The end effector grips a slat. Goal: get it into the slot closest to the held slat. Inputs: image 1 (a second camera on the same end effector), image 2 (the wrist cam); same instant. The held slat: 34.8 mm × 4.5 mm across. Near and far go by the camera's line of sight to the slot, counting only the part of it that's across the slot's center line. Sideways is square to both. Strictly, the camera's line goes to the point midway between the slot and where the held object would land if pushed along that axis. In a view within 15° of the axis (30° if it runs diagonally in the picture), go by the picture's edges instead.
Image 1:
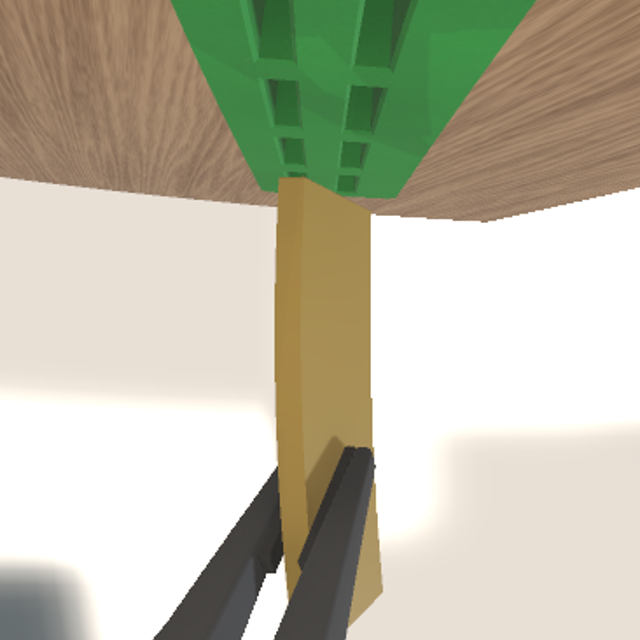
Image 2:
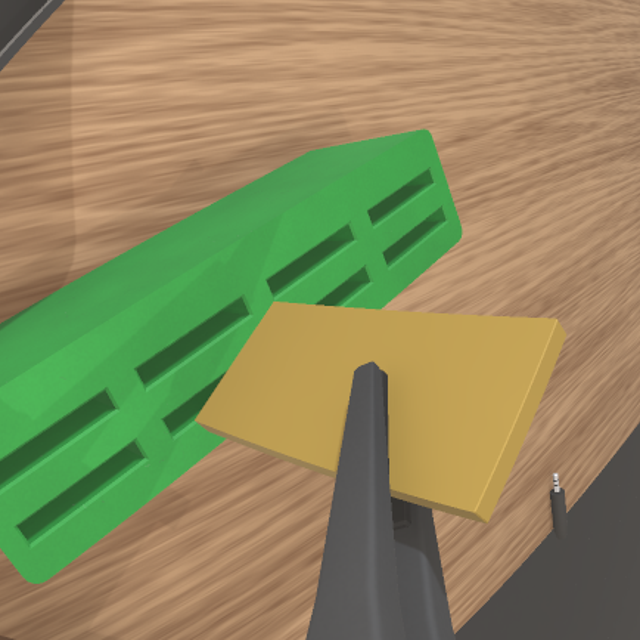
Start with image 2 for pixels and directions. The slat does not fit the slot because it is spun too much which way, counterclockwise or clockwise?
counterclockwise
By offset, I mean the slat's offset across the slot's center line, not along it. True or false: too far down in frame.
True
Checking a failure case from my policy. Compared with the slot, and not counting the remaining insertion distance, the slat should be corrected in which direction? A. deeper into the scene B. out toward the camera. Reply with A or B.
B
